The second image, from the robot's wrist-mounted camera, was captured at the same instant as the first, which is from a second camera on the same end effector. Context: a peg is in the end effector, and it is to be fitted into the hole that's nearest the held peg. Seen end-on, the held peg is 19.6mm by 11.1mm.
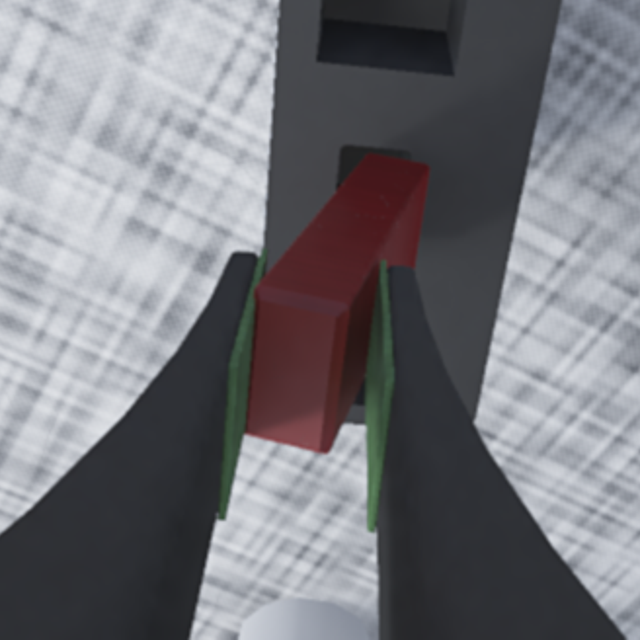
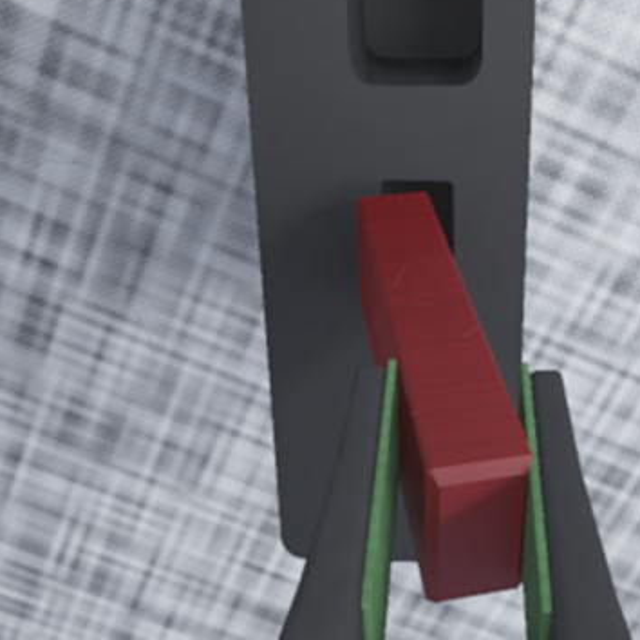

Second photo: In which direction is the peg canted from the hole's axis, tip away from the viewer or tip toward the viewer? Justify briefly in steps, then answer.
Tip at (392, 244)
50 mm back along its center line: (461, 477)
If it were straight, that would be at (355, 427)
The difference has a component of 44.3 px away from the viewer
At about 7.76 px/mm, that's 44.3 / 7.76 = 5.7 mm
Its back end leans asin(5.7 / 50) = 7° that way, so its tip points toward the viewer
=> toward
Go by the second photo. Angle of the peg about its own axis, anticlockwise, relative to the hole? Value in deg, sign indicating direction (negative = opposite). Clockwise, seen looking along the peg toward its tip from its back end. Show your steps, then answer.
Across its tip, its midline runs from (363, 247) to (420, 242)
Matched to the hole, that would run from (363, 247) to (420, 242)
So it's rolled about 0°
=> 0
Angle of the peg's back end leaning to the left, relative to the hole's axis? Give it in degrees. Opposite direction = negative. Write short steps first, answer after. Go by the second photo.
Tip at (392, 244)
50 mm back along its center line: (461, 477)
If it were straight, that would be at (355, 427)
The difference has a component of 114.8 px to the right
At about 9.18 px/mm, that's 114.8 / 9.18 = 12.5 mm
Its back end leans asin(12.5 / 50) = 14° that way, so its tip points to the left
=> -14
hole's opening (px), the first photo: (369, 200)
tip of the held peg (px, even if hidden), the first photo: (392, 210)
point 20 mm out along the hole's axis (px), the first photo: (368, 262)
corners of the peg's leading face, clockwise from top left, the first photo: (372, 157), (425, 166), (410, 262), (360, 252)
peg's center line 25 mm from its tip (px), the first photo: (358, 264)
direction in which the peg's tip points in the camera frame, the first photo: [0.21, -0.27, 0.94]
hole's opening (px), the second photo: (416, 239)
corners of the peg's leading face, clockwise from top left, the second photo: (362, 199), (420, 194), (419, 287), (365, 293)
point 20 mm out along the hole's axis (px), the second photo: (409, 293)
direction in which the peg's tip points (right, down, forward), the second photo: [-0.20, -0.47, 0.86]
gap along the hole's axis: 2.5 mm
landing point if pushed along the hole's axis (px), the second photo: (393, 238)
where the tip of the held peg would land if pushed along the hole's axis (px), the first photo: (391, 203)
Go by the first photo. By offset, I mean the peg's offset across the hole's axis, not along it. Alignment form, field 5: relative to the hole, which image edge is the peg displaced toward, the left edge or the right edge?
Right edge
